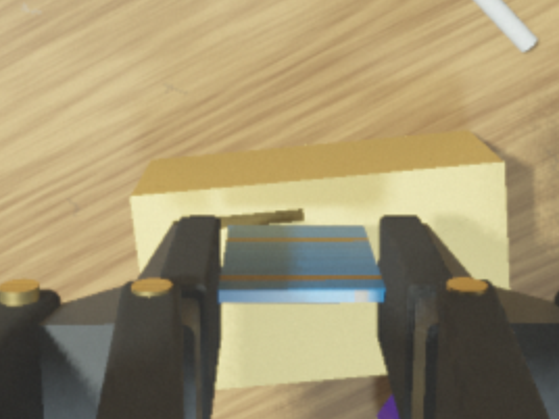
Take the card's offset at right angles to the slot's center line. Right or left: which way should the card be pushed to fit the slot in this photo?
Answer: It should be pushed to the left.

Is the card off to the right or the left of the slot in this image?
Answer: The right

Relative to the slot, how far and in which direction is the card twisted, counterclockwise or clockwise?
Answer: It's twisted 5° clockwise.
